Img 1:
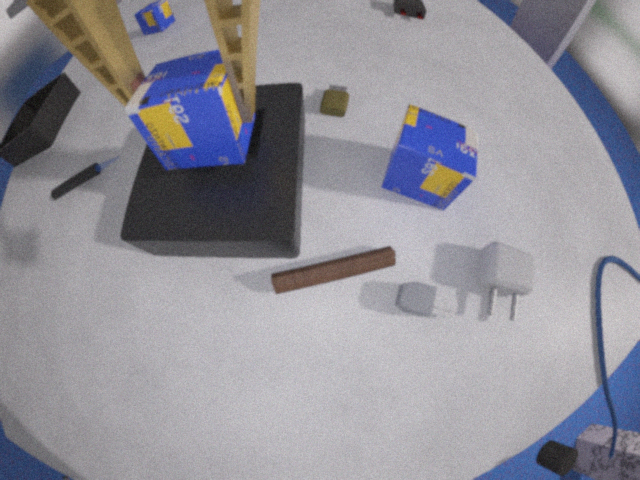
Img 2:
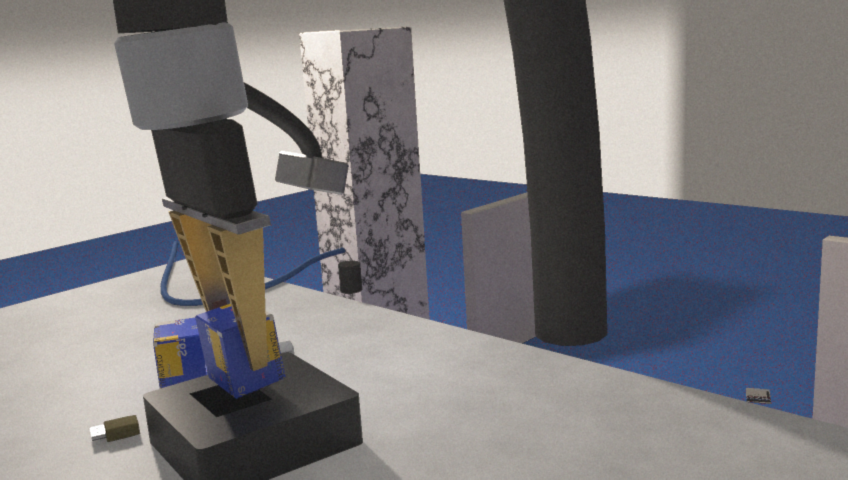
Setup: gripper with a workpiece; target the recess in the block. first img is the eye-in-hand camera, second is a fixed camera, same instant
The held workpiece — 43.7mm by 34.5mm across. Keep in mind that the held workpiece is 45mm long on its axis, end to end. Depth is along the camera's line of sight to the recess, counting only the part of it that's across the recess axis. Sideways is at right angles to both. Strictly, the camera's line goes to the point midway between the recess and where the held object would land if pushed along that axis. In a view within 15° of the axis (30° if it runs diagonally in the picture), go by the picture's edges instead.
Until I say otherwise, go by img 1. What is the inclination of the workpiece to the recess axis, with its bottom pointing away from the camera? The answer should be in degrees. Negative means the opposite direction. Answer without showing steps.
-4
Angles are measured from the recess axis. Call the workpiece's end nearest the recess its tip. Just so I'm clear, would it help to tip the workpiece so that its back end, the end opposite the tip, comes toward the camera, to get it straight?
Yes
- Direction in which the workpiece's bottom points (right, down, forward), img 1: [0.00, 0.38, 0.93]
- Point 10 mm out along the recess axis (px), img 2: (228, 381)
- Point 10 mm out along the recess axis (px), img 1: (217, 123)
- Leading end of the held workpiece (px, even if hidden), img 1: (211, 141)
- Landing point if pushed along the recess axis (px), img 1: (216, 151)
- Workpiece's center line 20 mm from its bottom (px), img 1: (198, 114)
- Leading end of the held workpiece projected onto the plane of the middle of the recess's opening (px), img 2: (248, 391)
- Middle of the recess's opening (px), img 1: (222, 134)
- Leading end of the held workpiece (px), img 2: (246, 379)
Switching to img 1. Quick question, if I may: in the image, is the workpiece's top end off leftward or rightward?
It is off 3° rightward.
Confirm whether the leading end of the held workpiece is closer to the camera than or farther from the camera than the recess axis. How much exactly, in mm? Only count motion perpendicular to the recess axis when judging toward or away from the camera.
9.6 mm closer
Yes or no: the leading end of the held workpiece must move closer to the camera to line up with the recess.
No
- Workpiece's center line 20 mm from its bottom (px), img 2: (240, 350)
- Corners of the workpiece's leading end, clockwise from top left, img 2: (211, 378), (256, 361), (284, 379), (236, 398)
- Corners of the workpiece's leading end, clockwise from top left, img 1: (186, 125), (253, 118), (243, 163), (169, 169)
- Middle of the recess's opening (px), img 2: (230, 396)
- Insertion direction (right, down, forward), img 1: [0.01, 0.30, 0.95]
